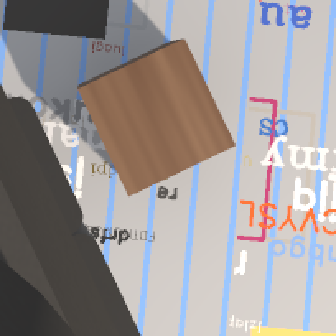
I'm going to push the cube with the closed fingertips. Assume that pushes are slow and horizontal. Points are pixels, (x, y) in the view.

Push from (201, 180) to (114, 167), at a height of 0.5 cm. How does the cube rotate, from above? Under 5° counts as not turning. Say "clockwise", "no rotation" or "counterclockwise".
clockwise
